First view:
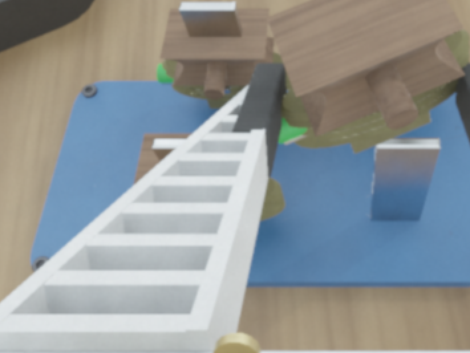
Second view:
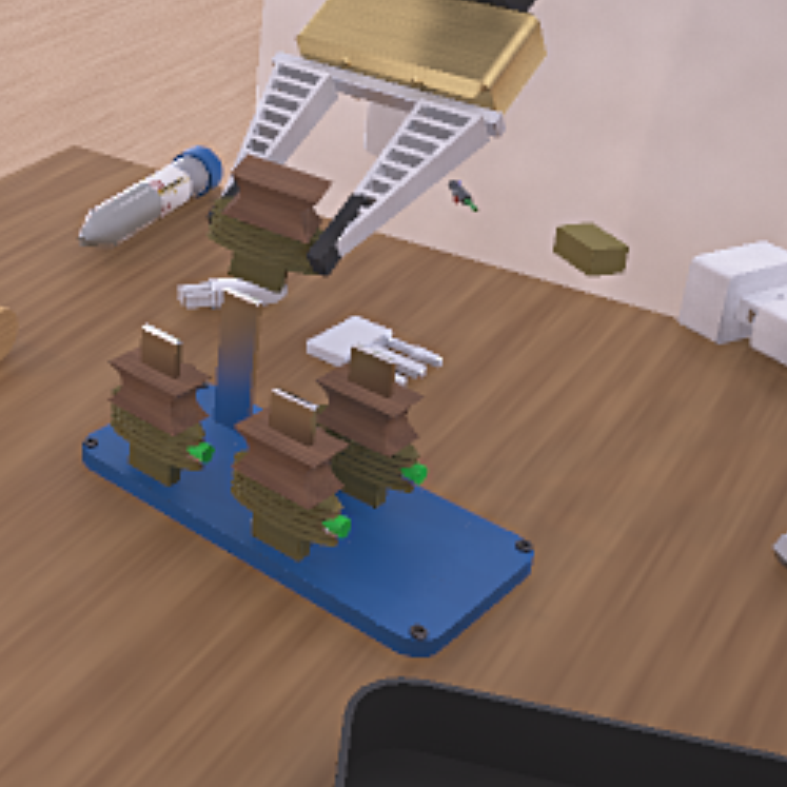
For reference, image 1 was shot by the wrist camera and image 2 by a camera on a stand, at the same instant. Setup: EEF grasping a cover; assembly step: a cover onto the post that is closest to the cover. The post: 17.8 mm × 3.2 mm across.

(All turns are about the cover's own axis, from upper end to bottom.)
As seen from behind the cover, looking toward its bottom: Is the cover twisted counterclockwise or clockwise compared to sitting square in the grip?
counterclockwise
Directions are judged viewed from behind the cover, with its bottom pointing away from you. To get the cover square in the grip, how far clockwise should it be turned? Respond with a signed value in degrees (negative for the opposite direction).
20.5
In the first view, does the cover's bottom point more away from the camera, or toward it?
away
